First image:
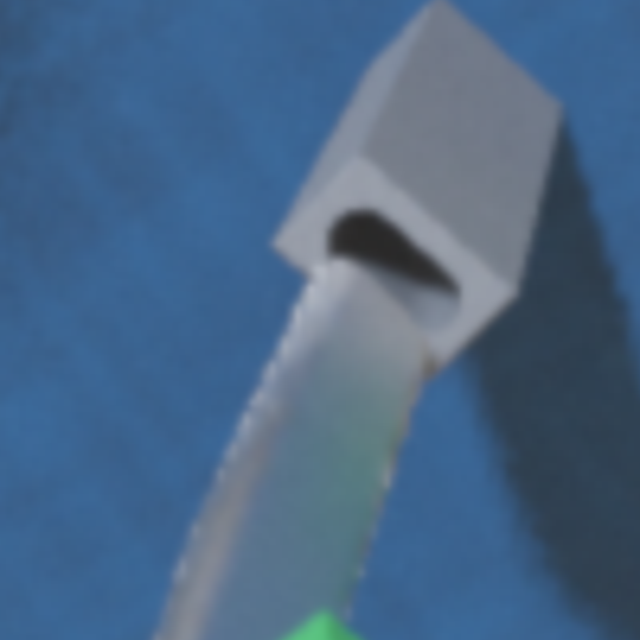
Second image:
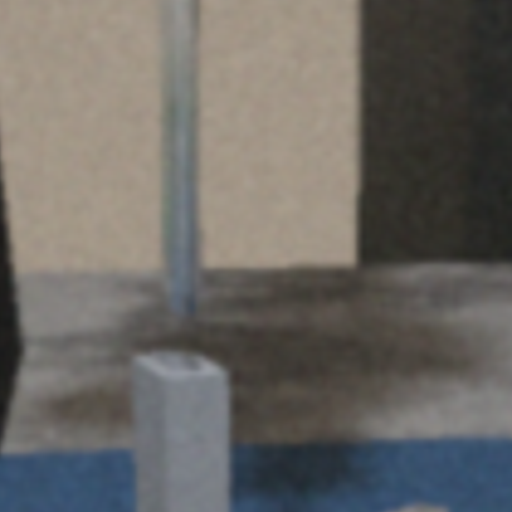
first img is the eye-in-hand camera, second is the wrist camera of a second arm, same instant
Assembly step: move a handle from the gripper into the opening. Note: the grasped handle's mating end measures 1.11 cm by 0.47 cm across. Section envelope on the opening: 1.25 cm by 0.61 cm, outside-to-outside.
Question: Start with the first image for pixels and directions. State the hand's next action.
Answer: Twist the handle 5° counterclockwise, as seen from its rear end. Then slide it straight in.
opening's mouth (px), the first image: (393, 271)
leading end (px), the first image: (375, 306)
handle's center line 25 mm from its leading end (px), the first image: (335, 409)
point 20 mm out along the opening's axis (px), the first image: (364, 345)
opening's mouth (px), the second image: (179, 363)
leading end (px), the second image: (182, 310)
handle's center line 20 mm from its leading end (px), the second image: (180, 185)
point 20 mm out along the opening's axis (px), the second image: (177, 239)
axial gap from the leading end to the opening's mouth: 9 mm
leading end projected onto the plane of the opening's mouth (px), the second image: (182, 362)
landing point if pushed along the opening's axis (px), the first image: (388, 275)
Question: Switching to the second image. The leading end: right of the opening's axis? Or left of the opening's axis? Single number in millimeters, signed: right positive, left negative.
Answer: 1
